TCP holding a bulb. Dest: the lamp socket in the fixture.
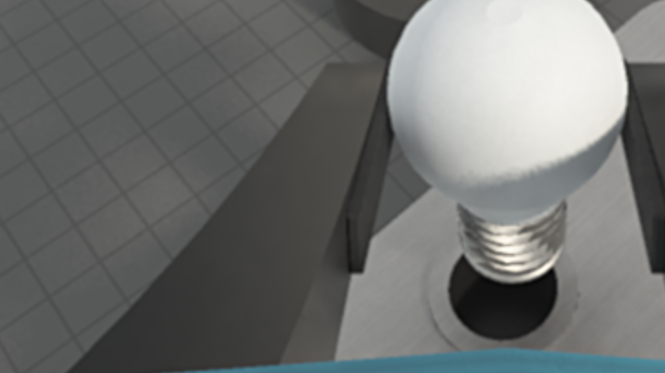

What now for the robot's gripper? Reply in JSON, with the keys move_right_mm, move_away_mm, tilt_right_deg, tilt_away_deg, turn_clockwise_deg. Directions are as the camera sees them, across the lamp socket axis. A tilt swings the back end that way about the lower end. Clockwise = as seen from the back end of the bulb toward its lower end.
{"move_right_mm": -1.7, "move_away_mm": -2.0, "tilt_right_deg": 0, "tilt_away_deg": -1, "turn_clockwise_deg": 0}
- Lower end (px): (512,234)
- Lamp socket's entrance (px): (503,286)
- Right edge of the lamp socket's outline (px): (558,282)
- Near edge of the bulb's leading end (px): (516,283)
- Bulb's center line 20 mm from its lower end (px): (509,143)
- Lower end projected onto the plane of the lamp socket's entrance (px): (514,271)
